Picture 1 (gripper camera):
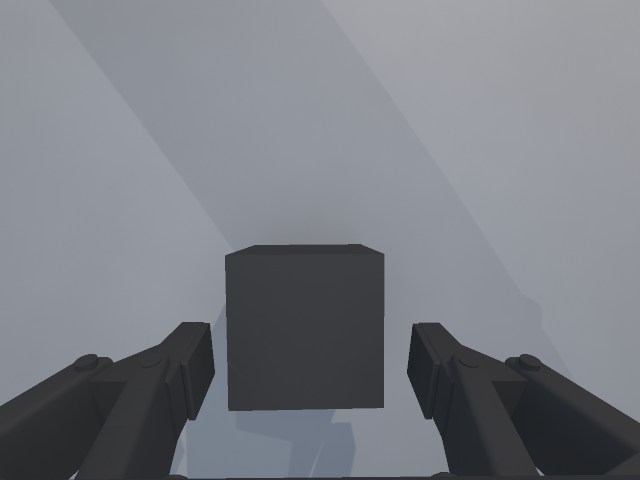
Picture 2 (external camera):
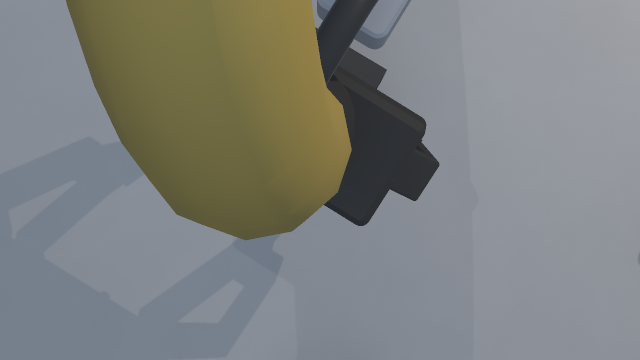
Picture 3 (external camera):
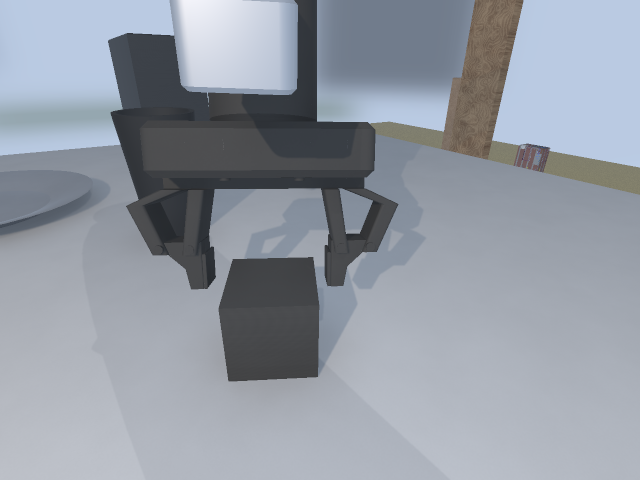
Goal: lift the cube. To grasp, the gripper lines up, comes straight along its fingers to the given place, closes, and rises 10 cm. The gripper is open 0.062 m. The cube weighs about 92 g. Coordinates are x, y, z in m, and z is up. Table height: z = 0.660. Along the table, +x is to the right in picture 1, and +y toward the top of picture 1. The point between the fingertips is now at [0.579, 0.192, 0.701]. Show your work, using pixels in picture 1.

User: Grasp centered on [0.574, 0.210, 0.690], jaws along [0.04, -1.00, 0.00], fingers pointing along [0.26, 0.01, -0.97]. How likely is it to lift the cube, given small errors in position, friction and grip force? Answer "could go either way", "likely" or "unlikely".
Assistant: Open fingertips: [295, 194] and [302, 371]
Their height above the table: 0.030 m
Way in: a finger hits the cube at [254, 410].
Answer: unlikely
